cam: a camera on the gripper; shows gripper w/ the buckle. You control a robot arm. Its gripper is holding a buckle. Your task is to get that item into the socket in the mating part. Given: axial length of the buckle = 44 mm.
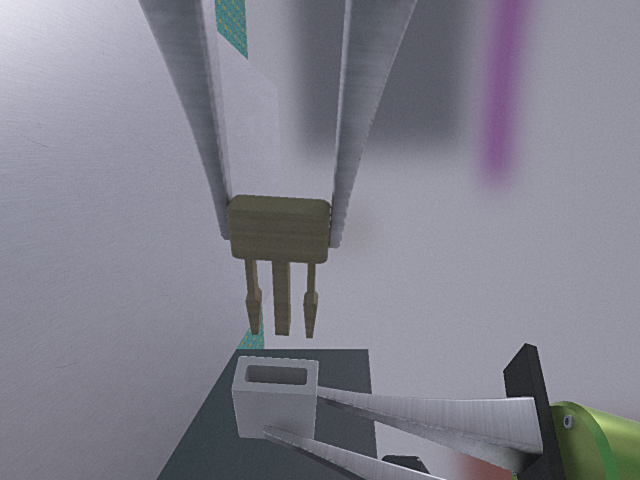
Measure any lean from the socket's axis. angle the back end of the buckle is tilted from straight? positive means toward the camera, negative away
-1.8°

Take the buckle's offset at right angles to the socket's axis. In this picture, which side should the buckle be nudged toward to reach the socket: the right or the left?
It should be nudged toward the left.

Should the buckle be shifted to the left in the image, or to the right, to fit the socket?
It should be shifted to the left.

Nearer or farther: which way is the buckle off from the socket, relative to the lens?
Nearer

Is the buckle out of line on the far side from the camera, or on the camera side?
On the camera side, 2.4 mm.
